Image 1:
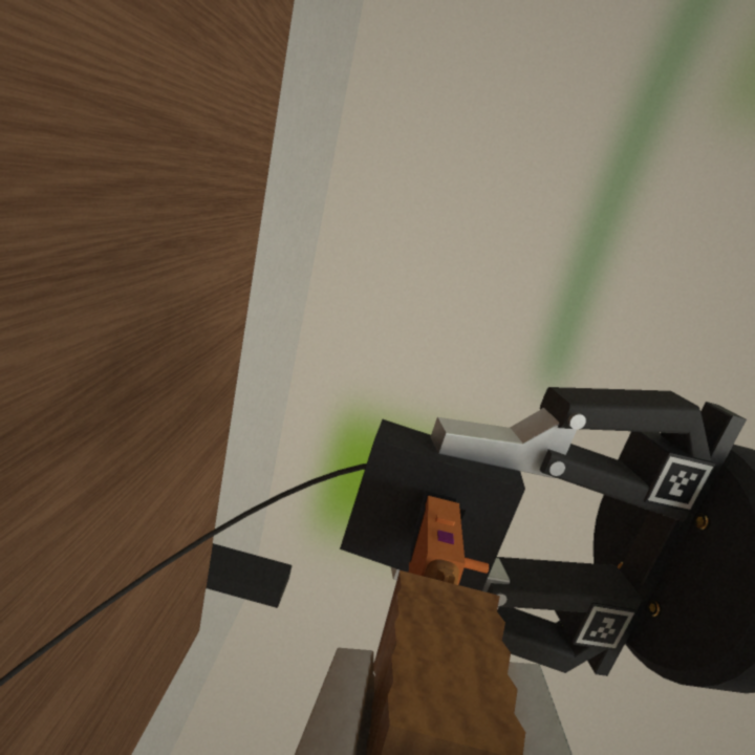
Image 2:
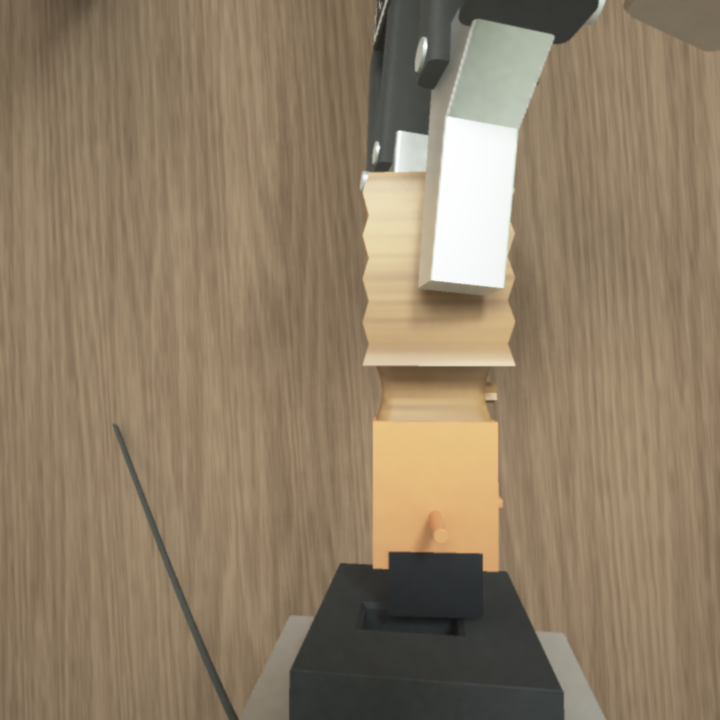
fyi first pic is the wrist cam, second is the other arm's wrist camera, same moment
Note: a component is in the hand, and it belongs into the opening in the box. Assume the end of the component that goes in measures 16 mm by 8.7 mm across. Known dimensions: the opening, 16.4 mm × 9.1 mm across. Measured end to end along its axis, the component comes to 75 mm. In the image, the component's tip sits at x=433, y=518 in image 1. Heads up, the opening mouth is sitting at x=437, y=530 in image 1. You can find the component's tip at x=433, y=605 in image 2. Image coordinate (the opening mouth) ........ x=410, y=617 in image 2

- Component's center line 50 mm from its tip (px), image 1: x=434, y=661
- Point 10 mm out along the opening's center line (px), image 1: x=436, y=551
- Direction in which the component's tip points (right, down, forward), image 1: [0.10, -0.27, 0.96]
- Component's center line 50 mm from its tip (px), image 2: x=432, y=325
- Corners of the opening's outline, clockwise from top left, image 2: x=366, y=603, x=456, y=608, x=459, y=633, x=360, y=626
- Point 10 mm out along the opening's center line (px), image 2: x=410, y=558
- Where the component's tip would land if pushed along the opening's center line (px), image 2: x=433, y=612
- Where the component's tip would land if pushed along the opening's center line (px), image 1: x=433, y=516
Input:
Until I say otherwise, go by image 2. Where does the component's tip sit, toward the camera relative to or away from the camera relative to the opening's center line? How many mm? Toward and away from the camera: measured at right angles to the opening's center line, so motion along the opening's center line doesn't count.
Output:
Away, 2.4 mm
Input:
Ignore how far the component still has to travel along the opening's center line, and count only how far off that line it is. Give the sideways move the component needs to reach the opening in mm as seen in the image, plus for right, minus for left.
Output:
-4.0 mm
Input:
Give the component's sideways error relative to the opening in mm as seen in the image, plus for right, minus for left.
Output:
+4.0 mm
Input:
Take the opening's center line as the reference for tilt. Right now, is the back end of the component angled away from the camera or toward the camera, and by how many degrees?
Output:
Toward the camera, 3 degrees
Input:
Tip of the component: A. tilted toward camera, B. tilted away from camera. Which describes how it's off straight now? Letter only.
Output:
B
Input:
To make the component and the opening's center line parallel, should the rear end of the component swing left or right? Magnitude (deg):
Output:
0°
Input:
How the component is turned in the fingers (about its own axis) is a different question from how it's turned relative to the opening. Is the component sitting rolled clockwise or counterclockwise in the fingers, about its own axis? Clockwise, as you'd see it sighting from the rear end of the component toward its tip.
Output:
Clockwise
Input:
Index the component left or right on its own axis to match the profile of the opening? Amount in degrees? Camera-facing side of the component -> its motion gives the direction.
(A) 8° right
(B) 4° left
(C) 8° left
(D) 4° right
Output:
B
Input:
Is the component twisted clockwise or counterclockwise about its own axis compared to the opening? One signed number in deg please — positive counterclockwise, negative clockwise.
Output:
4
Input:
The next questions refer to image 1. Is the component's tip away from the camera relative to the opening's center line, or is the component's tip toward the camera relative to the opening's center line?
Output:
Toward
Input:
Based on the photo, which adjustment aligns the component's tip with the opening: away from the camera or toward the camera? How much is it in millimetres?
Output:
Away, 4.5 mm
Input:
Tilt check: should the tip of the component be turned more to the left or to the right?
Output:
right
